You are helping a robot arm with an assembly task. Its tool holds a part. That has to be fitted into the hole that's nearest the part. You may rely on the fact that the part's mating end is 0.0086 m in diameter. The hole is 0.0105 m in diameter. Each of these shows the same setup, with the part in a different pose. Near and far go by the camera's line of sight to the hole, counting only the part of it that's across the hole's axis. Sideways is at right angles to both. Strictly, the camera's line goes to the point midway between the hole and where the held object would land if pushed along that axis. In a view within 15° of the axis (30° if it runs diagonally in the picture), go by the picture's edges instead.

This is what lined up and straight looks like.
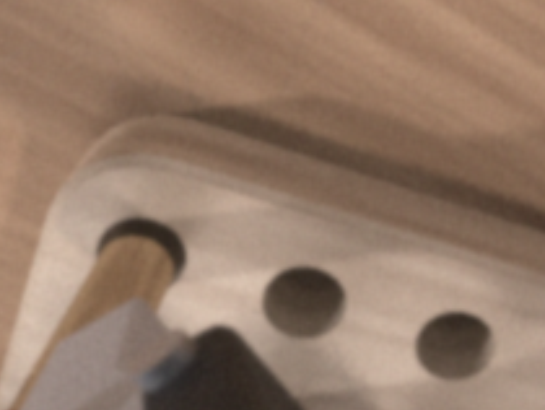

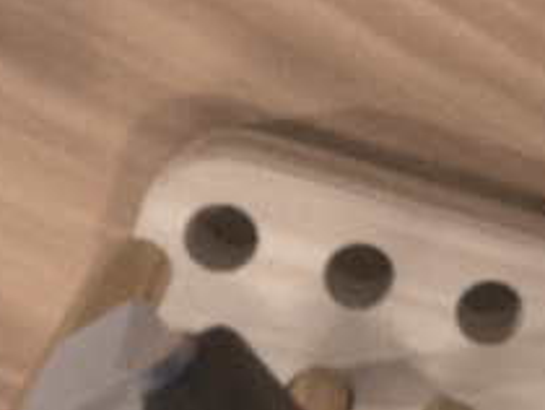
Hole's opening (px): x=221, y=238
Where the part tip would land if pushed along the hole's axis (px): x=183, y=206

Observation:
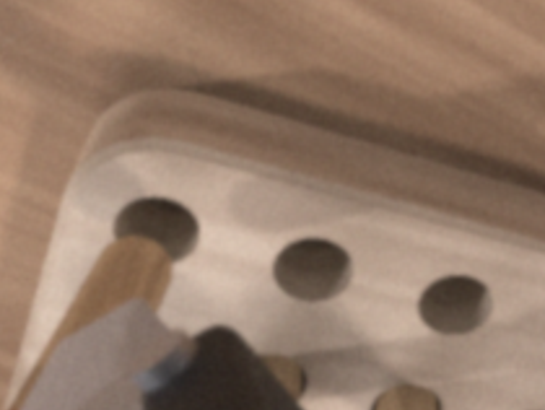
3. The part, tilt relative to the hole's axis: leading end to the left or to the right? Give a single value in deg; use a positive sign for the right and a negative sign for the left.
5
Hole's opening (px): x=157, y=231
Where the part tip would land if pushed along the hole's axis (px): x=149, y=223

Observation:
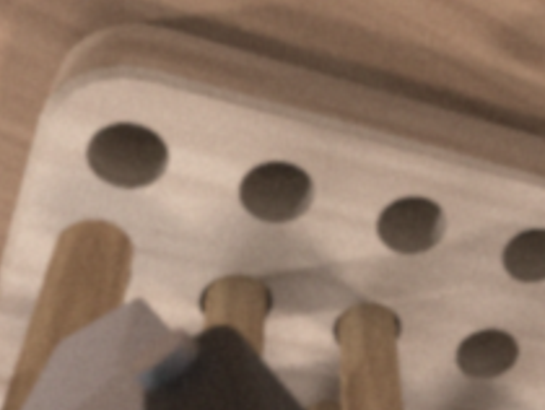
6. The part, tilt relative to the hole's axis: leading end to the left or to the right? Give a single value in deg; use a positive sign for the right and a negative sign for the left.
0
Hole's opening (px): x=128, y=156
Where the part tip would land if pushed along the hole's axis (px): x=122, y=148
